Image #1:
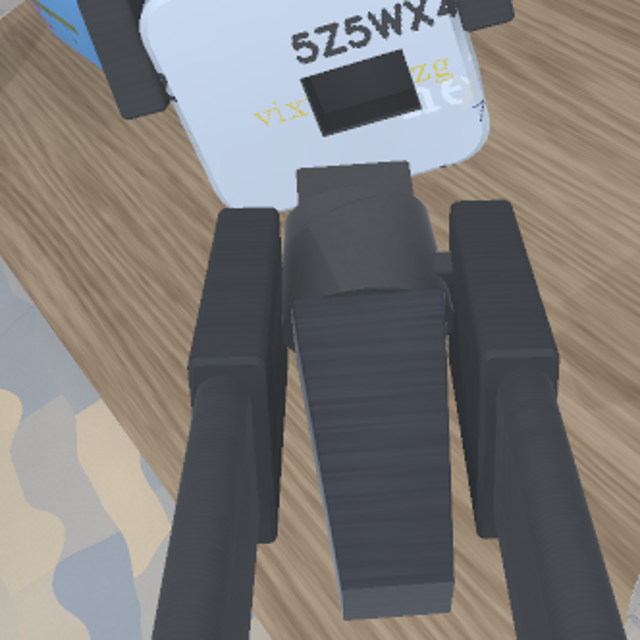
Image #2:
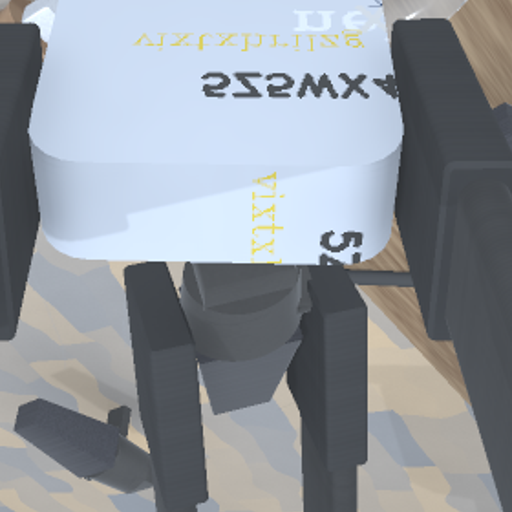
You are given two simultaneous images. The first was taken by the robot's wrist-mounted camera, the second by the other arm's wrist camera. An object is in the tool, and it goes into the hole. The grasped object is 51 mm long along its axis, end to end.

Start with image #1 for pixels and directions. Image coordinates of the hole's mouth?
(361, 94)
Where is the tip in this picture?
(352, 186)
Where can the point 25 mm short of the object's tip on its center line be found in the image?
(371, 365)
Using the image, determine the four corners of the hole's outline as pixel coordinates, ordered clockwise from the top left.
(302, 80), (400, 51), (419, 107), (324, 134)
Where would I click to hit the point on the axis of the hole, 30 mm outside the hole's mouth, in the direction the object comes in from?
(367, 228)
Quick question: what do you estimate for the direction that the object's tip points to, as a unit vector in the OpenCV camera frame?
[-0.06, -0.78, 0.62]
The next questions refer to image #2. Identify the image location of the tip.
(242, 251)
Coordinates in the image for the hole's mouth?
(256, 138)
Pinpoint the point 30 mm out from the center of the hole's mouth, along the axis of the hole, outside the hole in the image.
(253, 295)
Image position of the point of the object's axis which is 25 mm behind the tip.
(239, 325)
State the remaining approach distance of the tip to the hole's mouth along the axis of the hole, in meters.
0.0210 m
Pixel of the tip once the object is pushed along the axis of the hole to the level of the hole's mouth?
(243, 138)
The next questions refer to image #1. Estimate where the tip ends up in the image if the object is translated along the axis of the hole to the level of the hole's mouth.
(350, 97)
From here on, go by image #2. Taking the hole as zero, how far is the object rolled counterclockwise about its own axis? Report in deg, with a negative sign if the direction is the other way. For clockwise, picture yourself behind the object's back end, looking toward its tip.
-16
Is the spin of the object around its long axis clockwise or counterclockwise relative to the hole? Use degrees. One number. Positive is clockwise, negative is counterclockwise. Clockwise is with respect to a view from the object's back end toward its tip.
16
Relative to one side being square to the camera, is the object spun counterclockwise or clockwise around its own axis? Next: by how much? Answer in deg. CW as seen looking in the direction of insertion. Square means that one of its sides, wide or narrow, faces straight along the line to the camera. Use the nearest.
Clockwise, 18 degrees
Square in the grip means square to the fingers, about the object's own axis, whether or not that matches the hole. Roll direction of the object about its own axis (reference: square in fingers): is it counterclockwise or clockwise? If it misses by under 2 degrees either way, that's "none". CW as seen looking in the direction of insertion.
none
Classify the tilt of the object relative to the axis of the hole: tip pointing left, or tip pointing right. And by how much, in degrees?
Right, 1 degree
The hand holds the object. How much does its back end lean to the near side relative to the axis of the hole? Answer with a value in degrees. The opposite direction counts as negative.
-16
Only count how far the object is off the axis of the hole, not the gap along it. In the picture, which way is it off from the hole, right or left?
left
